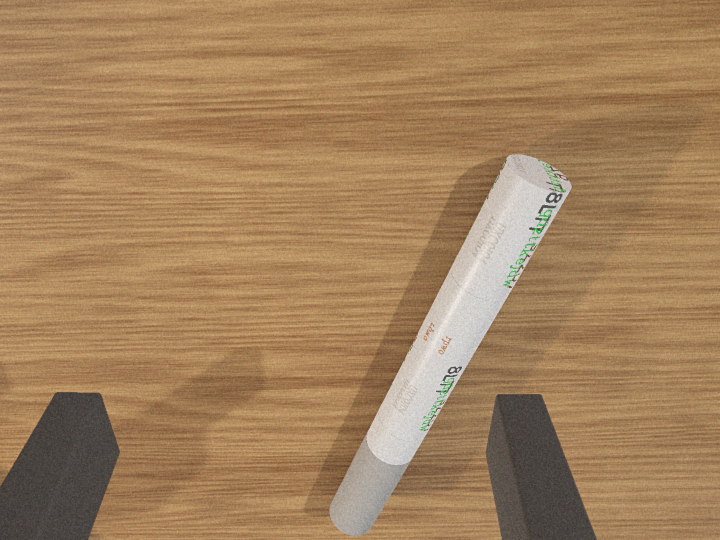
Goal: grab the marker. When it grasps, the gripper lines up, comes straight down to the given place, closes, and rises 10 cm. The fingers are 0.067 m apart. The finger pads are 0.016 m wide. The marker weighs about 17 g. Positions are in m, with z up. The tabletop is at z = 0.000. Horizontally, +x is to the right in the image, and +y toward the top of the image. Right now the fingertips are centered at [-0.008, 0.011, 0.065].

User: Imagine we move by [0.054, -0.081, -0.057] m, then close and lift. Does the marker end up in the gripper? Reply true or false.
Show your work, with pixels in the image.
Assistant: Open fingertips: [391, 454] and [600, 455]
Their height above the table: 0.008 m
Way in: a finger hits the marker at [375, 491].
Answer: false

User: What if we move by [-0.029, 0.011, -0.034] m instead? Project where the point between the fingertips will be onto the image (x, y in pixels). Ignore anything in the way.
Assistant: [171, 259]

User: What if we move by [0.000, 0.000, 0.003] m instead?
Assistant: [299, 439]
